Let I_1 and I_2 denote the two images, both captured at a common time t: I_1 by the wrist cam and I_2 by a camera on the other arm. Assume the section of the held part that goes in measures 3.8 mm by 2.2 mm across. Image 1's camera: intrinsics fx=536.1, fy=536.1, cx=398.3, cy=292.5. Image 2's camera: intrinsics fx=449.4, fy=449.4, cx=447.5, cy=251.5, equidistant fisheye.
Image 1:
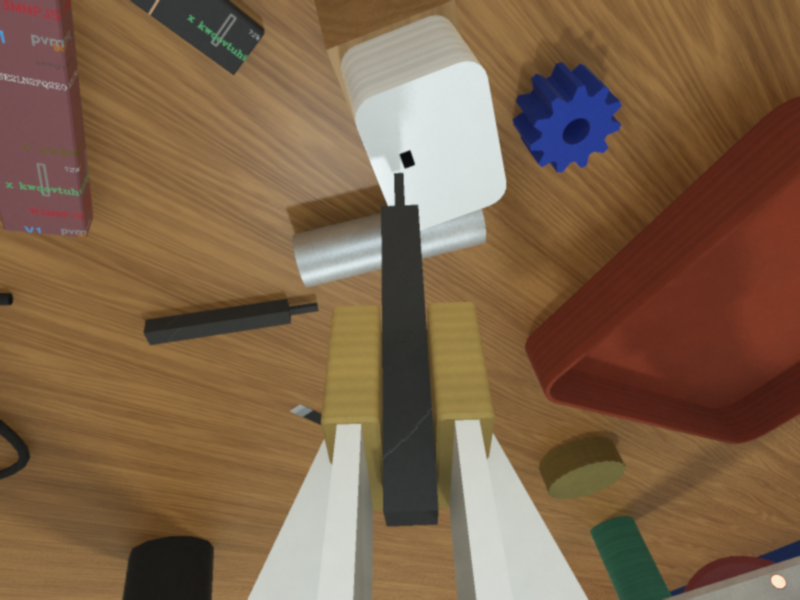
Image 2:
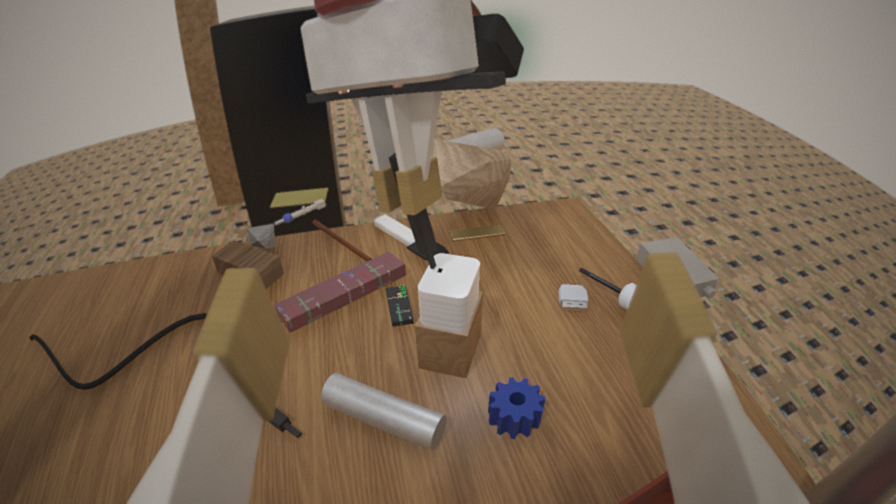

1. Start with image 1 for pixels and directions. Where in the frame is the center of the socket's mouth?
[407, 159]

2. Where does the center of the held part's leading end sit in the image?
[398, 178]

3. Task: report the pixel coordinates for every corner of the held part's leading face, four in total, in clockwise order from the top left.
[393, 172], [403, 172], [404, 185], [394, 185]

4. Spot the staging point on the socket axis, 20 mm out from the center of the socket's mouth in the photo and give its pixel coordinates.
[427, 212]

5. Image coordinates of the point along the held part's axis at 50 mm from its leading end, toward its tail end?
[406, 376]

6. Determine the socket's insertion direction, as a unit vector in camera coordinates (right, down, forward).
[-0.19, -0.71, 0.68]

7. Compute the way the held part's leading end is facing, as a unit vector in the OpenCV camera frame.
[-0.02, -0.80, 0.60]

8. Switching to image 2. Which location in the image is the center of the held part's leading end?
[433, 267]

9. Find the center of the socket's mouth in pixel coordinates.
[440, 270]

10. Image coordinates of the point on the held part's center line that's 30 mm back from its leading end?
[420, 224]

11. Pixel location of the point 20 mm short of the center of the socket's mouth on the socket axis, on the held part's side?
[439, 242]

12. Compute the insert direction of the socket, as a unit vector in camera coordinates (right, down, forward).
[0.01, 0.82, 0.57]

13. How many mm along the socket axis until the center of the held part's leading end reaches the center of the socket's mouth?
3.1 mm

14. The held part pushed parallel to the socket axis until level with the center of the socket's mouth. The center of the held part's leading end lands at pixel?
[433, 271]

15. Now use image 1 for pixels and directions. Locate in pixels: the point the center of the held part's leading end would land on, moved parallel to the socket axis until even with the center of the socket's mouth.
[396, 171]

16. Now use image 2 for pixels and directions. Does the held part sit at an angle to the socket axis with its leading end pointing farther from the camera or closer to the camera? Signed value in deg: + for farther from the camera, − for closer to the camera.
0.7

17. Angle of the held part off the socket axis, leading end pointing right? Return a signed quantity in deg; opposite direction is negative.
12.0

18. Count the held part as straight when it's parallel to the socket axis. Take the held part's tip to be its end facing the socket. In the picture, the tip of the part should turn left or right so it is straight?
left

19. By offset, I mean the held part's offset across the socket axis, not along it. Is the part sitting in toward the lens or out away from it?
in

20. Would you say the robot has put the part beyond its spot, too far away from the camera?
No

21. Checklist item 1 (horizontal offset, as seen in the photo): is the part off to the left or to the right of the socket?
Left

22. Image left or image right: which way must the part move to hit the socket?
Image right

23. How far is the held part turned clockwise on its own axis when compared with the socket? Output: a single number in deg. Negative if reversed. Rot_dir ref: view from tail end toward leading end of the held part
13.7
